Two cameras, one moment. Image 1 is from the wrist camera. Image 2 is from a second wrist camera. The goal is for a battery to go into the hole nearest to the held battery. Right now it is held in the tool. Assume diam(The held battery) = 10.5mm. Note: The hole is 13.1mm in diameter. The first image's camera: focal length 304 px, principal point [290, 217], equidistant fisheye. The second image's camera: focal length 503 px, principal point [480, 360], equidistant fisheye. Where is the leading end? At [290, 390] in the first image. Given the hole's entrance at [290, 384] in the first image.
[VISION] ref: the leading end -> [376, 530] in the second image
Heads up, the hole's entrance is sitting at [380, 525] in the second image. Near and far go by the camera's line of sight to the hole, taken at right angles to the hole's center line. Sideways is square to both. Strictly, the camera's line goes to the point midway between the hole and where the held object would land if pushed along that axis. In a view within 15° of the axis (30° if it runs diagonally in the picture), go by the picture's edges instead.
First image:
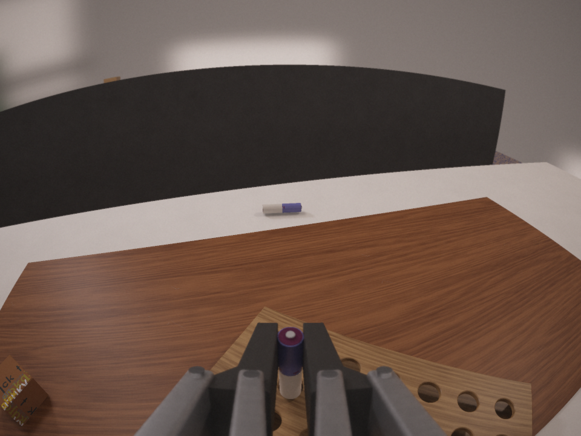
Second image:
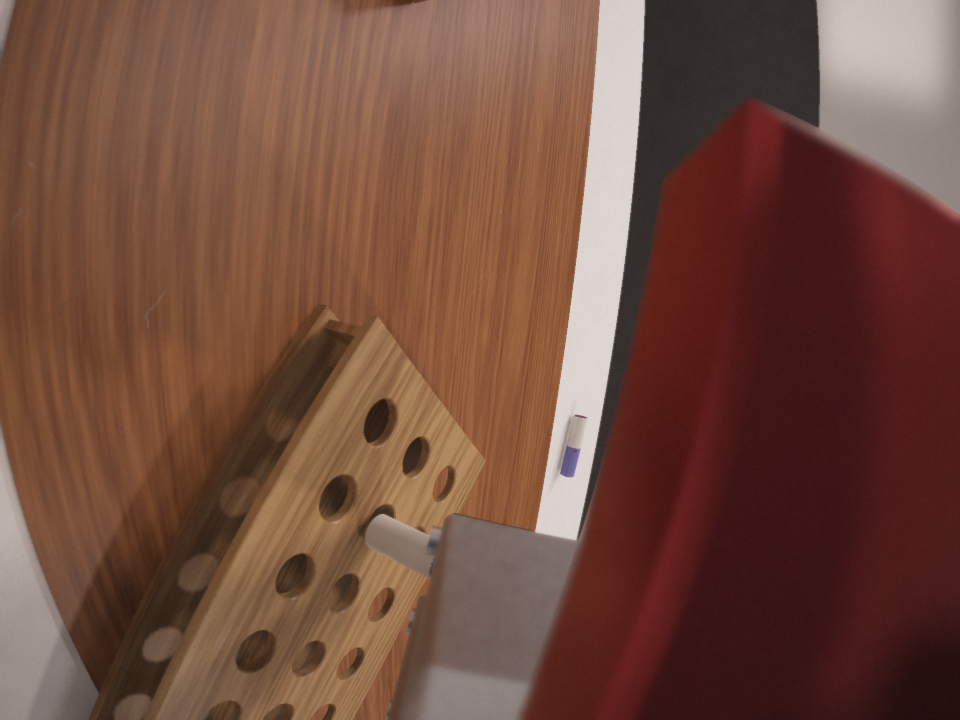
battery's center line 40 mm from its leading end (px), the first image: [290, 342]
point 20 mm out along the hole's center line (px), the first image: [290, 363]
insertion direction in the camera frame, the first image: [0.00, 0.88, 0.48]
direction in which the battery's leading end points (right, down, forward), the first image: [0.00, 0.88, 0.47]
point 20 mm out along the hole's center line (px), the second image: [436, 552]
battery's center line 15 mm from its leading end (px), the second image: [419, 551]
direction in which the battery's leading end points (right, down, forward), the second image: [-0.86, -0.21, 0.47]
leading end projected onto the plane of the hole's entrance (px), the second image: [370, 527]
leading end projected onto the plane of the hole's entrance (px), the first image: [290, 392]

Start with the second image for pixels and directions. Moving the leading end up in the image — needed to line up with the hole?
yes

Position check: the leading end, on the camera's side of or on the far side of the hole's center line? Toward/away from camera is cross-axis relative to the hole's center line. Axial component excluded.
camera's side

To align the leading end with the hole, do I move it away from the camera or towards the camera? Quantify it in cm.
away, 0.4 cm
